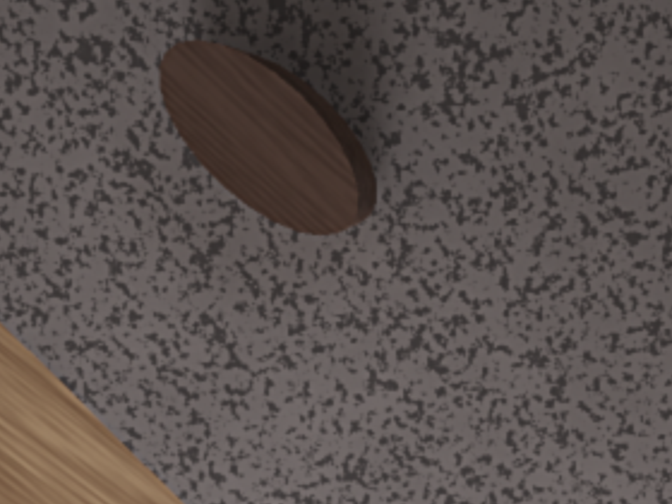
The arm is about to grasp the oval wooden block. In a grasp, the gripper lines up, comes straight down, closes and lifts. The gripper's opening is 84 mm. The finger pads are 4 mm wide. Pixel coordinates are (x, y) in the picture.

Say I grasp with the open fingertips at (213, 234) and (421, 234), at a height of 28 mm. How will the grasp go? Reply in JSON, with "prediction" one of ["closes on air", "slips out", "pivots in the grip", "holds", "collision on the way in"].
{"prediction": "slips out"}
